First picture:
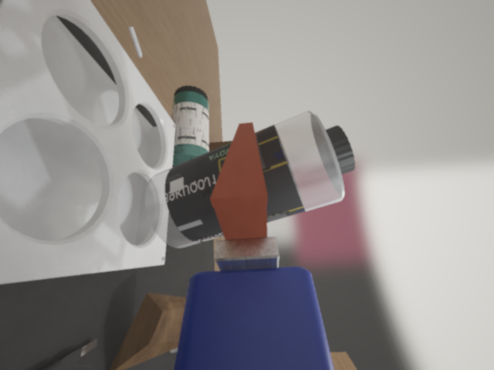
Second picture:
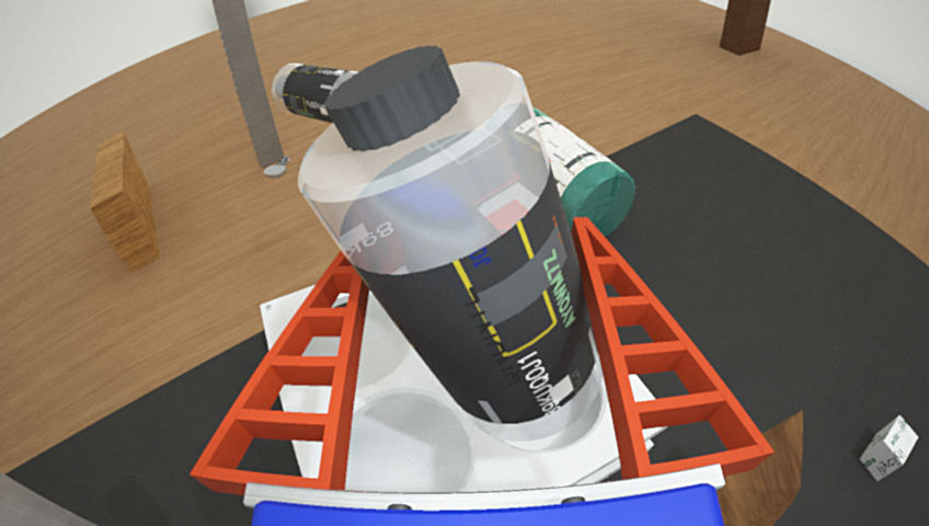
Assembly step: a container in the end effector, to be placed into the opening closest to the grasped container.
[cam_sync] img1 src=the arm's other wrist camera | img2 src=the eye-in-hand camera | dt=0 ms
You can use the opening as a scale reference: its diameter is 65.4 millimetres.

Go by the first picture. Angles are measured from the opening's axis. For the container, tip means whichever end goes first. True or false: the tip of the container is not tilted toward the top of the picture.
True

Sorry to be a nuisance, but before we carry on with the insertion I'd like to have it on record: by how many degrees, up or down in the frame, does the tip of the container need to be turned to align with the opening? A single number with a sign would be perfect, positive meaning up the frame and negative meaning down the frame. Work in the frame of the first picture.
+14°

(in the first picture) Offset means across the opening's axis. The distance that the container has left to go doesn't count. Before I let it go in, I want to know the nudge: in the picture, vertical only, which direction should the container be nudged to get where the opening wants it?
Up

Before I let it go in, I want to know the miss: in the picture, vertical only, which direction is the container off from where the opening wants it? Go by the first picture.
Down

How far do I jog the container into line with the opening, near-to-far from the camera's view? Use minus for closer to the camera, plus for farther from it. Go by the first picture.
+14 mm

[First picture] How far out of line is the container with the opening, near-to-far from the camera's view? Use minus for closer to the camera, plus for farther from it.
-14 mm

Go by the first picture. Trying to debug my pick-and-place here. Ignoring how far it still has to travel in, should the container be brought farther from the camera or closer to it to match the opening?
Farther

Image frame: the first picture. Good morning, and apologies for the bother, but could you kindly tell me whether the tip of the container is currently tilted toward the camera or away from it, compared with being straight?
Away

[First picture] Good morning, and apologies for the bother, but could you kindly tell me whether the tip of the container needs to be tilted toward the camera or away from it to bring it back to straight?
Toward

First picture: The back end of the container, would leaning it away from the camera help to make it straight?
Yes
